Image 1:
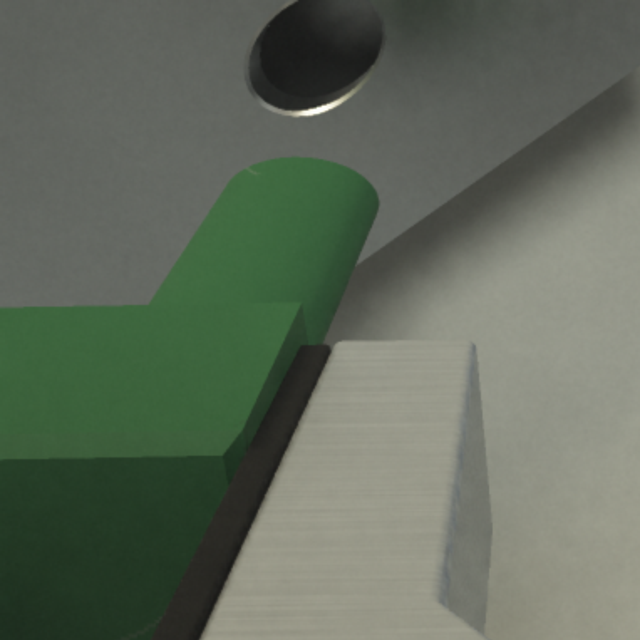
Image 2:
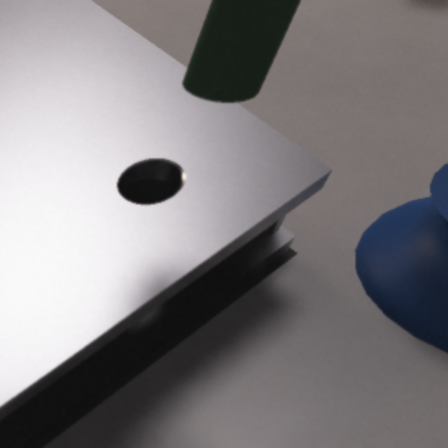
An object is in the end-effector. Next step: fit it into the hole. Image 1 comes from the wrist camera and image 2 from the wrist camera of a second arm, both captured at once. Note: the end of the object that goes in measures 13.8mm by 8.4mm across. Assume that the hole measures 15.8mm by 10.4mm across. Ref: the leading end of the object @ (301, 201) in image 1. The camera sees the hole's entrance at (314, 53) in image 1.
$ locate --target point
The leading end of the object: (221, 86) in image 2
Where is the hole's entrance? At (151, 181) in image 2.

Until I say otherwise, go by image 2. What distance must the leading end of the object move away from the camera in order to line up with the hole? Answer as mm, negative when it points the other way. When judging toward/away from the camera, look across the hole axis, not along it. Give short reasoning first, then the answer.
Image 2: tip at (221, 86), hole at (151, 181)
Image 1: tip at (301, 201), hole at (314, 53)
Let g be the gap along the axis, d the offset away from image 2's camera, and s the offset to the right in image 2
s ≈ 6.1 mm
In image 2 it looks 18.4 mm out along the axis: 0.76 g + 0.65 d - 0.01 s = 18.4
In image 1 it looks 11.1 mm out along the axis: 0.34 g - 0.91 d - 0.23 s = 11.1
Solving: g = 27.3 mm, d = -3.5 mm
Answer: 3.5
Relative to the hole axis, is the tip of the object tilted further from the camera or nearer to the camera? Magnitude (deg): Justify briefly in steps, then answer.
Tip at (221, 86)
10 mm back along its center line: (241, 36)
If it were straight, that would be at (240, 34)
The difference has a component of 1.0 px nearer to the camera
At about 3.51 px/mm, that's 1.0 / 3.51 = 0.3 mm
Its back end leans asin(0.3 / 10) = 2° that way, so its tip points further from the camera
Answer: further, 2°
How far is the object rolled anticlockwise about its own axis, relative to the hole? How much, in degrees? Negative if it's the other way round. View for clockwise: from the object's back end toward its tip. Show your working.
Across its tip, its midline runs from (183, 85) to (258, 86)
Matched to the hole, that would run from (195, 101) to (245, 71)
So it's rolled about 34° clockwise
Answer: -34
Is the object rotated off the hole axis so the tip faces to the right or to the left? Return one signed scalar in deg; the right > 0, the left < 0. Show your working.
Tip at (221, 86)
10 mm back along its center line: (241, 36)
If it were straight, that would be at (240, 34)
The difference has a component of 1.2 px to the right
At about 6.29 px/mm, that's 1.2 / 6.29 = 0.2 mm
Its back end leans asin(0.2 / 10) = 1° that way, so its tip points to the left
Answer: -1
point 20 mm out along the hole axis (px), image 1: (268, 113)
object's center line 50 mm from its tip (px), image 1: (128, 524)
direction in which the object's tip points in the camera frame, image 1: [-0.02, -0.50, 0.86]
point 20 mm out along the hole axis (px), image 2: (179, 98)
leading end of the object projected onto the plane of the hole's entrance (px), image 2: (177, 201)
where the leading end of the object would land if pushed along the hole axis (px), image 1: (358, 108)
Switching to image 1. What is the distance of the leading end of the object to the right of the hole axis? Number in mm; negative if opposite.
3.8
